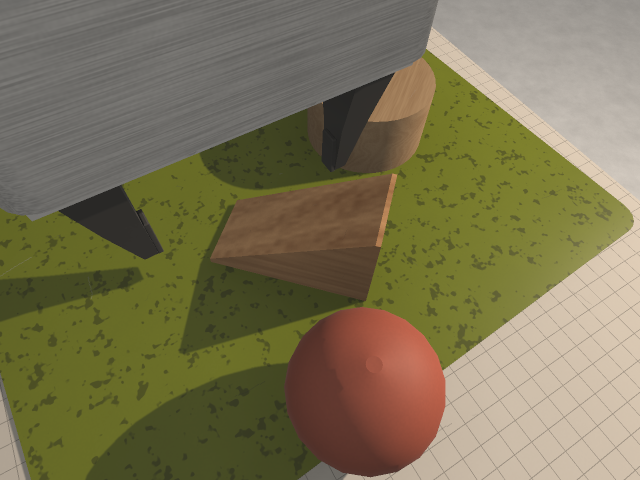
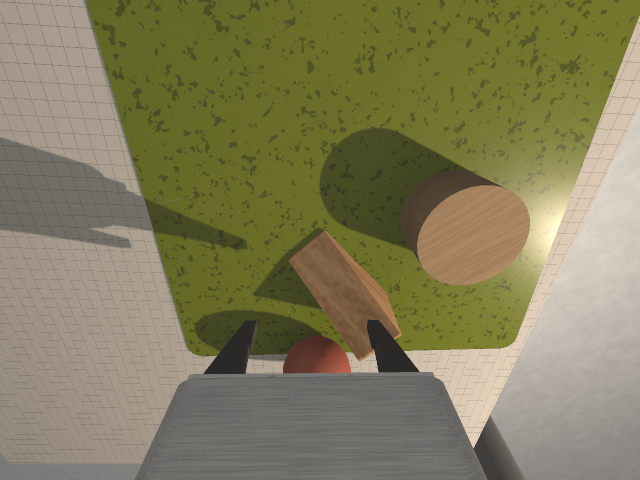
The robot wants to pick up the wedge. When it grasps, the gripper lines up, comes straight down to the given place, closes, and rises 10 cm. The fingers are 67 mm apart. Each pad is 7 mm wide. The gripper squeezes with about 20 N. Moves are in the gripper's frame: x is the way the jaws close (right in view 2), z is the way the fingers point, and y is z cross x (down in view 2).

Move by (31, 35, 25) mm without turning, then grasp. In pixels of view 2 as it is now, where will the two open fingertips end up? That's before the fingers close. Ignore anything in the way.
(308, 336) and (398, 335)

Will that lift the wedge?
No.
